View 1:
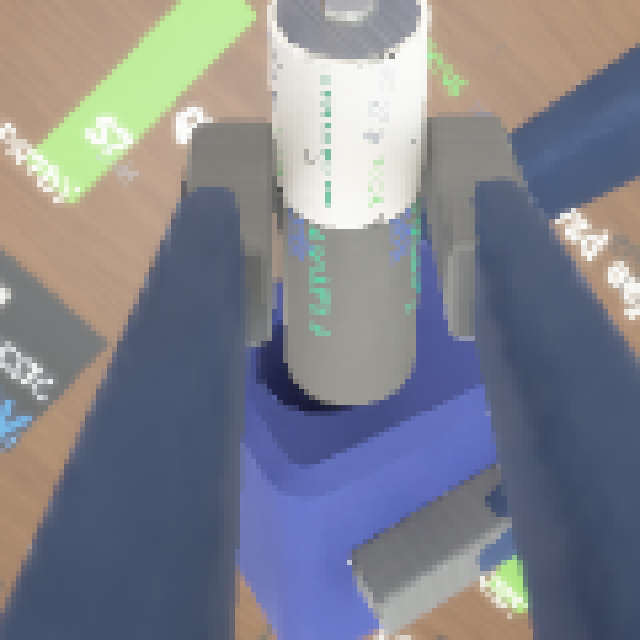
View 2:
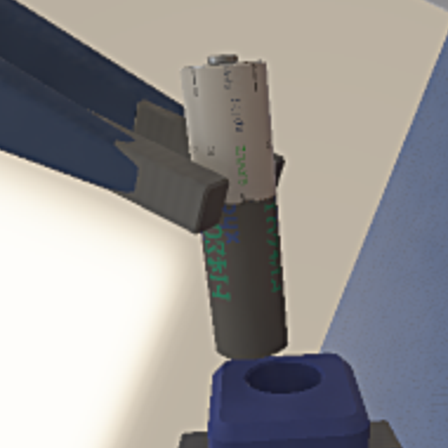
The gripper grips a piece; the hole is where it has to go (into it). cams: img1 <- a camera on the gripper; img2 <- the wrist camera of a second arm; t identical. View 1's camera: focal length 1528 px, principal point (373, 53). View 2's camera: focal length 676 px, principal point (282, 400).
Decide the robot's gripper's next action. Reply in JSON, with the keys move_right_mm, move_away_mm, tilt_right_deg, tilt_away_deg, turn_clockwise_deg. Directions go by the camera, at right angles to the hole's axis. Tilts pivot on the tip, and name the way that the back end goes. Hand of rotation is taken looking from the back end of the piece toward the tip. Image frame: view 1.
{"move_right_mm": -3.2, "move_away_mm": 5.2, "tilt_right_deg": 0, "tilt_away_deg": 2, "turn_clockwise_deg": 0}
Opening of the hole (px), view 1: (322, 355)
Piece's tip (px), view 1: (350, 353)
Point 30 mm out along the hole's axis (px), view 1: (316, 170)
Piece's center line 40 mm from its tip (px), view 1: (348, 91)
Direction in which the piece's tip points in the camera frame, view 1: [0.00, 0.74, 0.67]
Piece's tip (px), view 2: (252, 346)
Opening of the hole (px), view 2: (284, 375)
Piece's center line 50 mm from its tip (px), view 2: (222, 63)
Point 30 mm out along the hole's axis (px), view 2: (277, 226)
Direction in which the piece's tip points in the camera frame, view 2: [0.08, 0.89, 0.45]
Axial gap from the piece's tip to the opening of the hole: 6.8 mm
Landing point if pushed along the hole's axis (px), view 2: (254, 377)
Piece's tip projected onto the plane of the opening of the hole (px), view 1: (351, 391)
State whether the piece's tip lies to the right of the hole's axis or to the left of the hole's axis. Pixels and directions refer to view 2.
Left
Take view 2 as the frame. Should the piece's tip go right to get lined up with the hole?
Yes
